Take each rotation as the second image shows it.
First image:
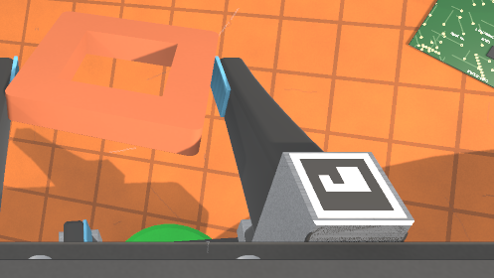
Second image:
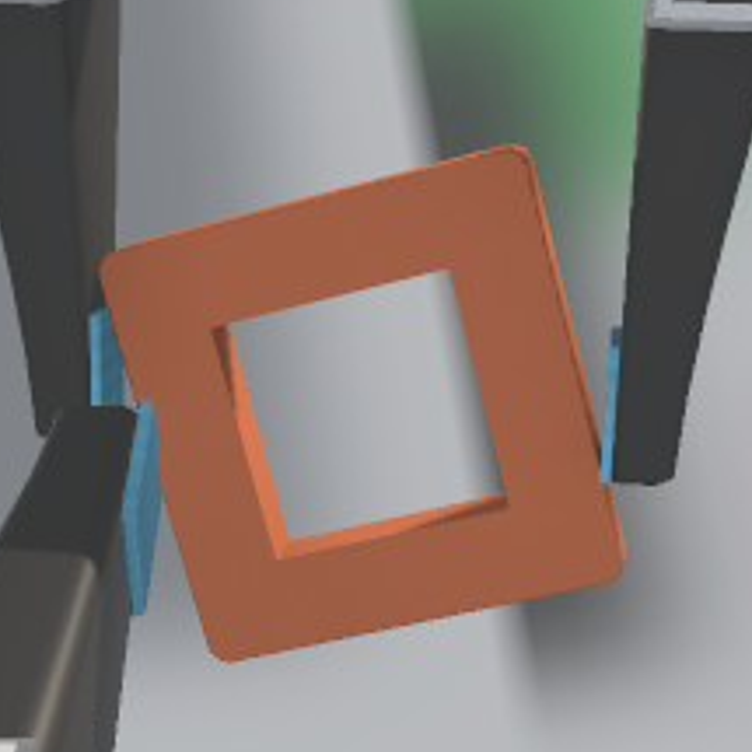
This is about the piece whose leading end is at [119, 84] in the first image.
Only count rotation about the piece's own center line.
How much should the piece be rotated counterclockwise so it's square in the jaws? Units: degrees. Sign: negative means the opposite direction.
-17
